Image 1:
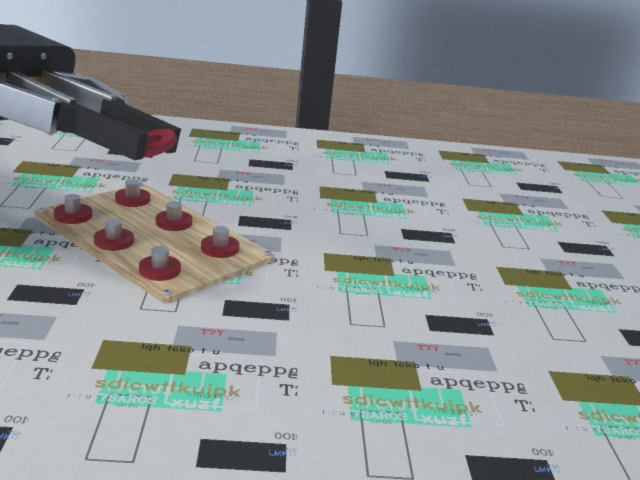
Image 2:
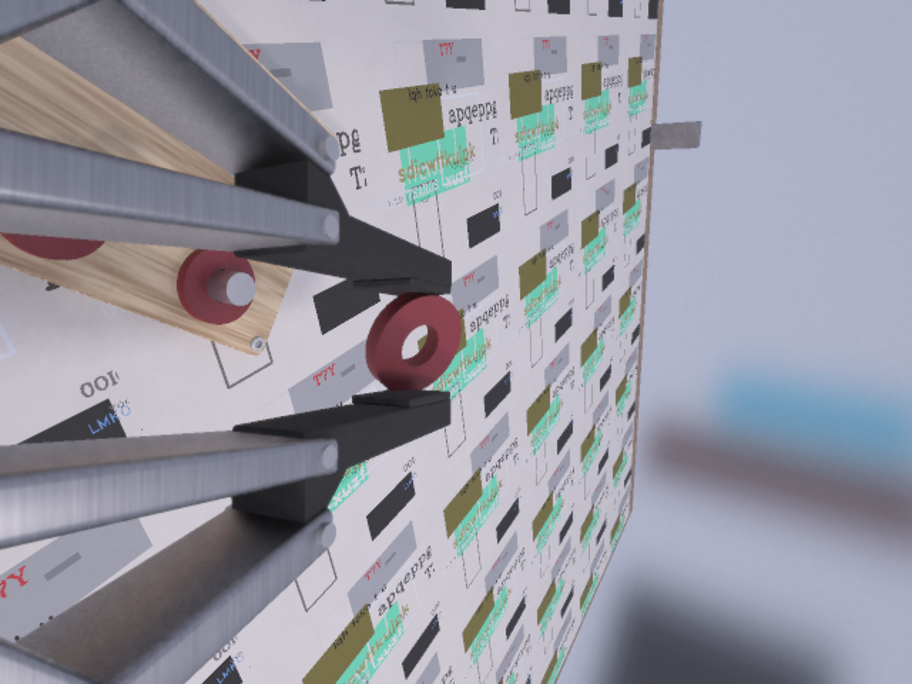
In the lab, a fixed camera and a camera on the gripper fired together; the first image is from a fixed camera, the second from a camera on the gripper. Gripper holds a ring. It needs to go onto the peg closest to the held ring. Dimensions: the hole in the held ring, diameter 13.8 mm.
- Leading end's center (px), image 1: x=155, y=146
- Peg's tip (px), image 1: x=160, y=249
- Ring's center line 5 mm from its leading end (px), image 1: x=152, y=140
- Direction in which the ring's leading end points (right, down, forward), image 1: [0.21, 0.81, 0.55]
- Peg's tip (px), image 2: x=241, y=289
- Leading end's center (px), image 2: x=409, y=338
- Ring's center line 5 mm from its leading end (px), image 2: x=419, y=345
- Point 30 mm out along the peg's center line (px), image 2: x=291, y=297
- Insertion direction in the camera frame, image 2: [-0.82, -0.16, 0.54]
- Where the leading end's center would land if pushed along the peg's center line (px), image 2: x=238, y=304
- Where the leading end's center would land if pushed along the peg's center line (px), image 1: x=154, y=252
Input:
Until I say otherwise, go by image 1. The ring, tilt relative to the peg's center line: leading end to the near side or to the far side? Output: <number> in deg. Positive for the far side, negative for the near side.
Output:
+4.4
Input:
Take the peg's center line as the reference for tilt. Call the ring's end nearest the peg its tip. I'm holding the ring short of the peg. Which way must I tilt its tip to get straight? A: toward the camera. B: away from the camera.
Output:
A
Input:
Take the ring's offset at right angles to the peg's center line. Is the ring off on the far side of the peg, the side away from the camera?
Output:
No
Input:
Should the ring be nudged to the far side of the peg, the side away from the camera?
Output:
Yes
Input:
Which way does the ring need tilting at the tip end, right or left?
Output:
Left
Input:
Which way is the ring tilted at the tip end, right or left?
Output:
Right
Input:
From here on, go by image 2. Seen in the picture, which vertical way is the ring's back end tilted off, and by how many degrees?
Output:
Down, 15.5°
